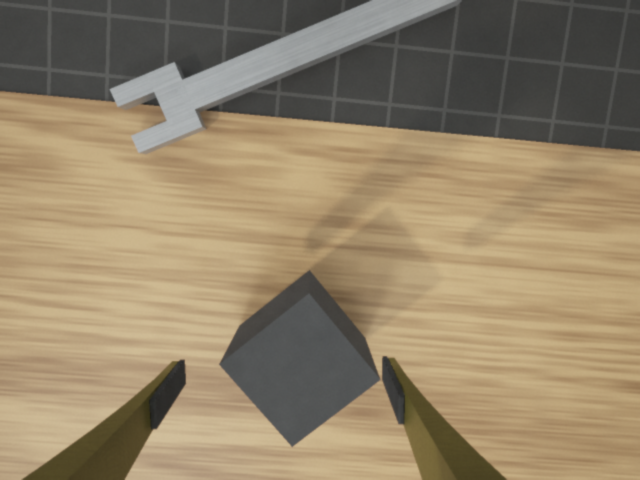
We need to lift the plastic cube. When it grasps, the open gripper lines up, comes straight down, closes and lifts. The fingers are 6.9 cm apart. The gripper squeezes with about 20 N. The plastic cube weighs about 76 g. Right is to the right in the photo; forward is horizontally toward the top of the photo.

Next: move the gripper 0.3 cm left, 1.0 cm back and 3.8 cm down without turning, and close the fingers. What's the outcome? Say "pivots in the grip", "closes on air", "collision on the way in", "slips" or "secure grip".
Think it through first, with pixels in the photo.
Open fingertips: [206, 354] and [360, 352]
Their height above the table: 1.7 cm
Way in: a finger hits the plastic cube at [372, 370].
Answer: collision on the way in

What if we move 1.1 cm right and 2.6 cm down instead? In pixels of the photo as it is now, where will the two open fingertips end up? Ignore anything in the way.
[231, 342] and [396, 340]

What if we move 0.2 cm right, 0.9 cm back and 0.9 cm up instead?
[185, 408] and [392, 404]

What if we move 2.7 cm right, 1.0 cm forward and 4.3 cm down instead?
[273, 308] and [424, 306]

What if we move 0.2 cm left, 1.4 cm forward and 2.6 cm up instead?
[149, 366] and [393, 362]

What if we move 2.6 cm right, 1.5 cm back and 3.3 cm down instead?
[270, 368] and [427, 365]

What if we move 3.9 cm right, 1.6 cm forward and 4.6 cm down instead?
[300, 292] and [449, 290]
